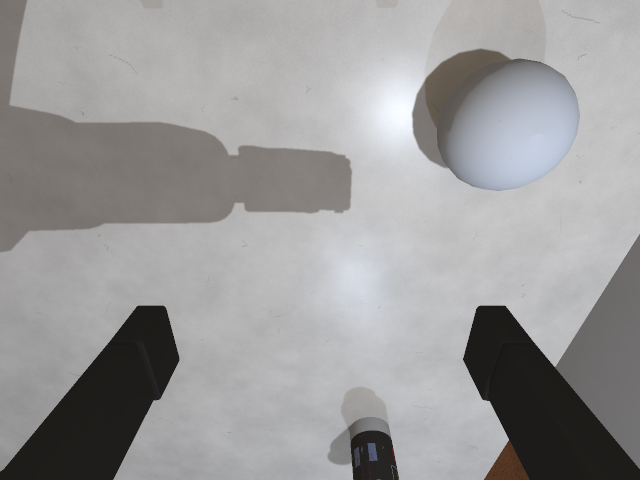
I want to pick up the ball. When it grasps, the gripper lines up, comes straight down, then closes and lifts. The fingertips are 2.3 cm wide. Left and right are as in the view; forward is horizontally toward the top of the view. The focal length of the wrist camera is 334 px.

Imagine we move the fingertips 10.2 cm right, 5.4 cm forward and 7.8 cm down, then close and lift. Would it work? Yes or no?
No
